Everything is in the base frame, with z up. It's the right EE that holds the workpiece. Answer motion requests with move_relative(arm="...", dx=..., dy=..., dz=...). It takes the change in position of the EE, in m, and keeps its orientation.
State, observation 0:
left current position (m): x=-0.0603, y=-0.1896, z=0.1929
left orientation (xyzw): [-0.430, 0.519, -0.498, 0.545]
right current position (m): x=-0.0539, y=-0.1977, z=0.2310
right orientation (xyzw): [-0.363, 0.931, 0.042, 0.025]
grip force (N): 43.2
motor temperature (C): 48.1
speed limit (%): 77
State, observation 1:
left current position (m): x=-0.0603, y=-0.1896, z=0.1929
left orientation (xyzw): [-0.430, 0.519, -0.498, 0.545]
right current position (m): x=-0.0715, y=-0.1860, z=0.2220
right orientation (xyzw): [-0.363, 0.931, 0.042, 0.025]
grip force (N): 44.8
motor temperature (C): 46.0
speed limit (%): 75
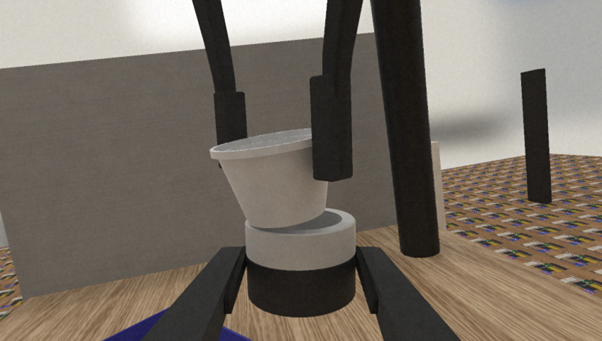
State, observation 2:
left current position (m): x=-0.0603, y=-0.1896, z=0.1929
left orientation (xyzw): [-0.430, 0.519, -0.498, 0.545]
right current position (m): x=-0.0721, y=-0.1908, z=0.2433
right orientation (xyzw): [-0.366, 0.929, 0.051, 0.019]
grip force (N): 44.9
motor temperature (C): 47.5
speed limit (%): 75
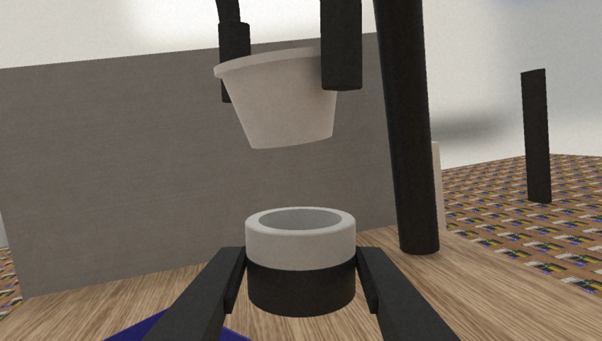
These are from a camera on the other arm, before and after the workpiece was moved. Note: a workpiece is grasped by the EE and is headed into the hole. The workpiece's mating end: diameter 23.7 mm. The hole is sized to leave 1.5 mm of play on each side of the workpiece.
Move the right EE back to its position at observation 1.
move_relative(arm="right", dx=0.0006, dy=0.0048, dz=-0.0213)

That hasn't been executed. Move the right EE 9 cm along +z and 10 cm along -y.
move_relative(arm="right", dx=0.0000, dy=-0.1000, dz=0.0900)
